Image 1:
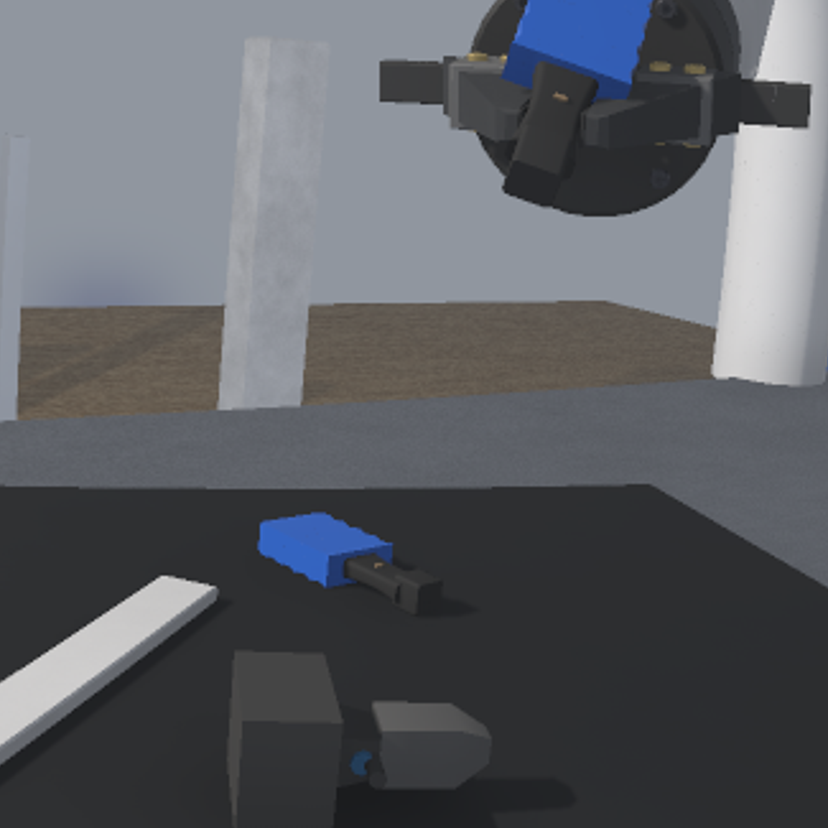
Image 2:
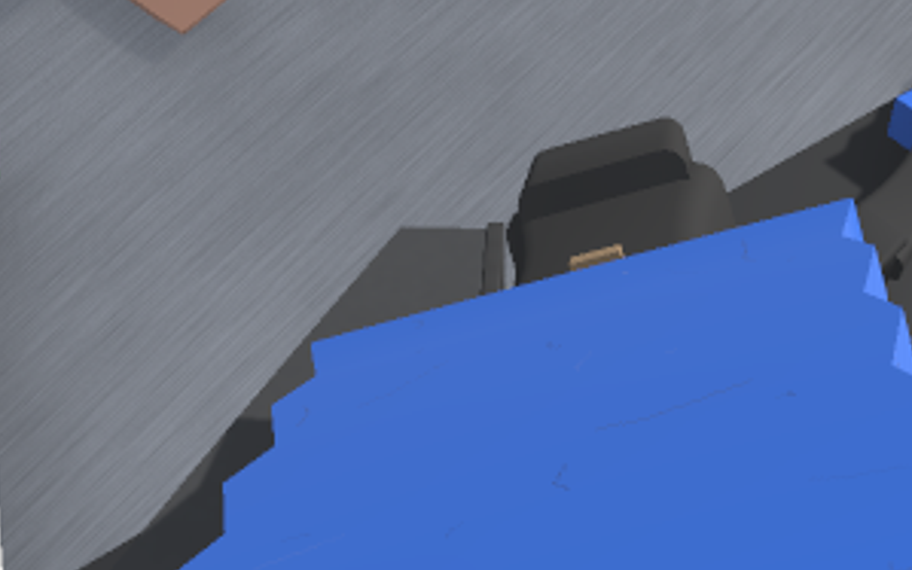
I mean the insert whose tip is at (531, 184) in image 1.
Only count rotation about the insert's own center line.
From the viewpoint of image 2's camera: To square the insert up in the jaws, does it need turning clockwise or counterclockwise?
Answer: Clockwise

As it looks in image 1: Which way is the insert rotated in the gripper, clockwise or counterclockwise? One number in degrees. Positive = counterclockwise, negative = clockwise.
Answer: -19

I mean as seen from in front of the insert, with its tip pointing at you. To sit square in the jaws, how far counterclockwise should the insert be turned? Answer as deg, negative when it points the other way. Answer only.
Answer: 19
